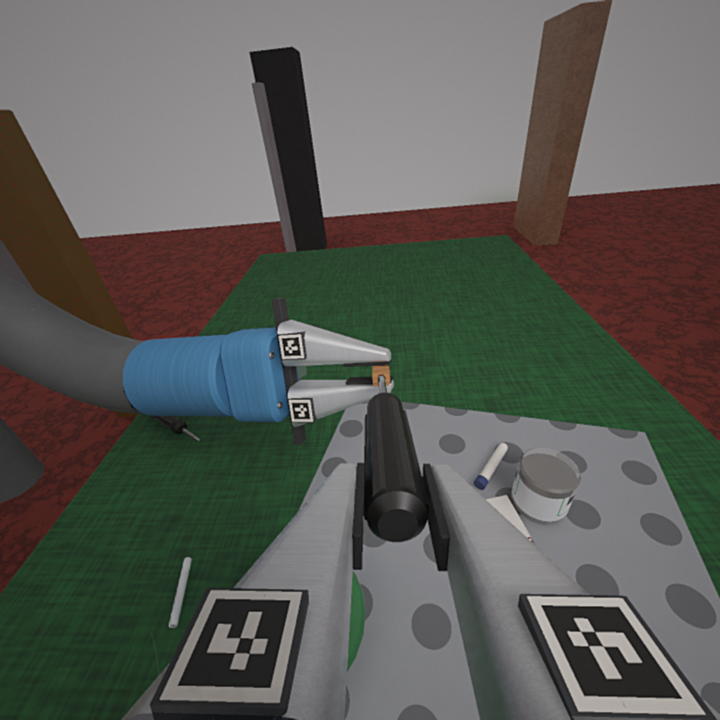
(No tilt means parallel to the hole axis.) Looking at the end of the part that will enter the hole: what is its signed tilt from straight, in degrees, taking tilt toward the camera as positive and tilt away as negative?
2.3°

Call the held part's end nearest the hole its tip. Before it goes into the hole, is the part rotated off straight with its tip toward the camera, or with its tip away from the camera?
It's rotated with its tip toward the camera.

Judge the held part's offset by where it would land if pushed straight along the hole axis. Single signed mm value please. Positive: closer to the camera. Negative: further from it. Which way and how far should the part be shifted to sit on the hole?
-3
